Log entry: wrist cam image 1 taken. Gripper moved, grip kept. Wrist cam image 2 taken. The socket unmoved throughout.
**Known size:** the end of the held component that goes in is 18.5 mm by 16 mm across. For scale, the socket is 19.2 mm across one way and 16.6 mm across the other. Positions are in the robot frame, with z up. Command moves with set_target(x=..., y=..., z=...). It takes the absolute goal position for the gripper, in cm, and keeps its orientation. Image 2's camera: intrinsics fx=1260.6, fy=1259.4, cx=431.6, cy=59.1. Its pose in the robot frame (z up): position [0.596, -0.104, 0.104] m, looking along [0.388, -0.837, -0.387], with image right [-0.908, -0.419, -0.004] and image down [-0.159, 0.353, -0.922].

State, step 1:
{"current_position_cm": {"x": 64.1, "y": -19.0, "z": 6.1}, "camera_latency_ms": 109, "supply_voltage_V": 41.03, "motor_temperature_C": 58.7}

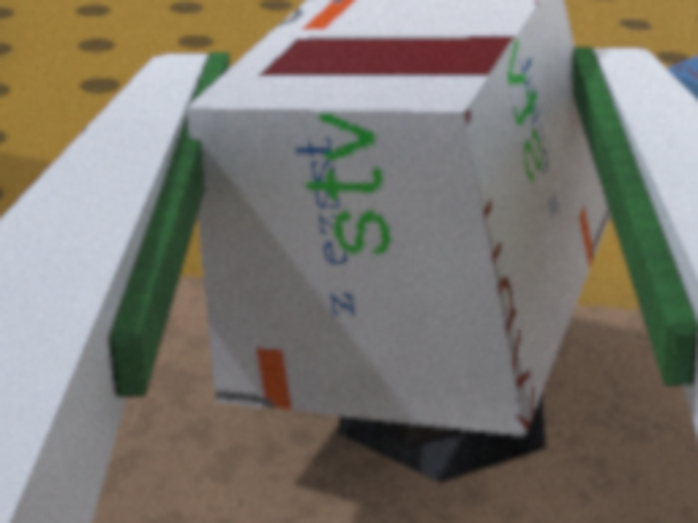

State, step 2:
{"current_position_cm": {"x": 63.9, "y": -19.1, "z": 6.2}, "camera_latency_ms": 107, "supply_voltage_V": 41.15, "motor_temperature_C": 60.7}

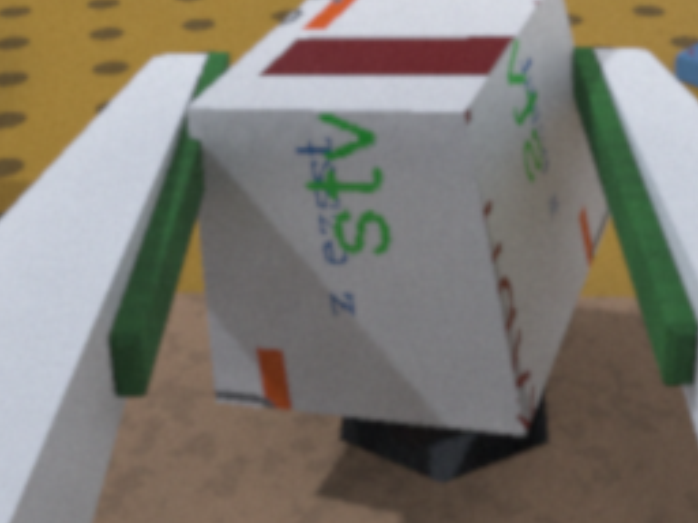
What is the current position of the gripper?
{"x": 63.9, "y": -19.1, "z": 6.2}
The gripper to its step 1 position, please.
set_target(x=64.1, y=-19.0, z=6.1)
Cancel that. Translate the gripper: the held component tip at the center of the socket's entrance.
set_target(x=63.9, y=-19.1, z=6.0)
